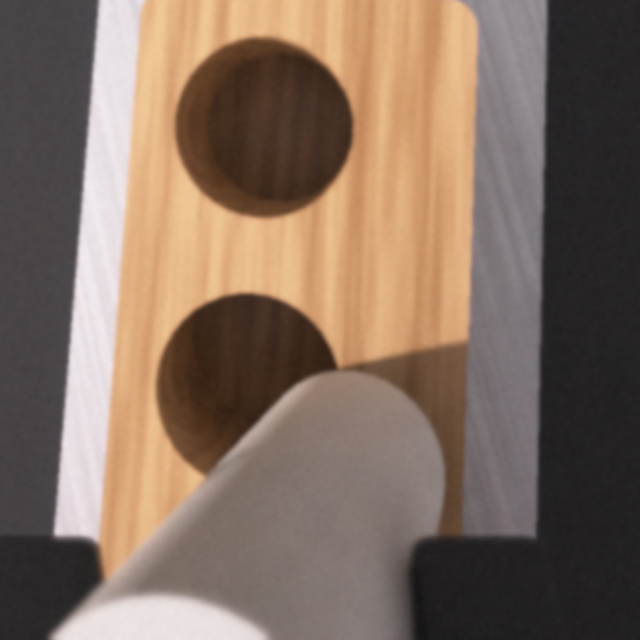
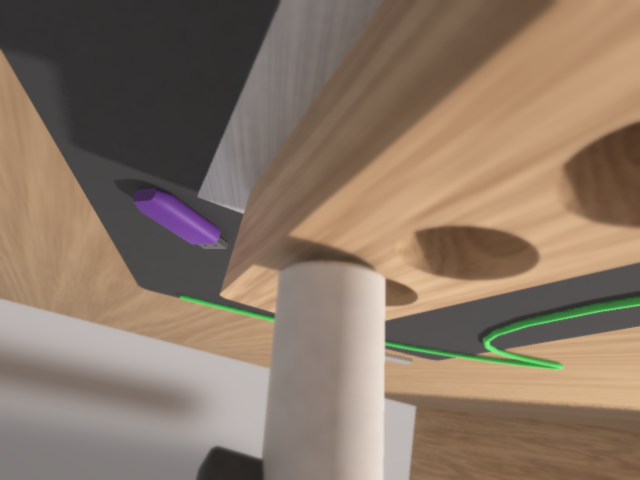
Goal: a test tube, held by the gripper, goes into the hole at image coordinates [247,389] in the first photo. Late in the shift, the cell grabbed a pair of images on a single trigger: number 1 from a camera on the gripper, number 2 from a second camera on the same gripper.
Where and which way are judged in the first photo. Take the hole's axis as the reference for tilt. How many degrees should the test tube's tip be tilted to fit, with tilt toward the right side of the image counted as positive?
-9°

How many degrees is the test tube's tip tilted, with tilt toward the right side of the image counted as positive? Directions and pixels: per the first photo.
9°

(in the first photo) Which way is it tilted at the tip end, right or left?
right

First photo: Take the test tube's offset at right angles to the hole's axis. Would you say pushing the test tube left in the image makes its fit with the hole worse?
No

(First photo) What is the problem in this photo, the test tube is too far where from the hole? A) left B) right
B

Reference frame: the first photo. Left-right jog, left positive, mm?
14.4 mm

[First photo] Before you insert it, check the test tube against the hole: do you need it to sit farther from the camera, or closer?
Closer
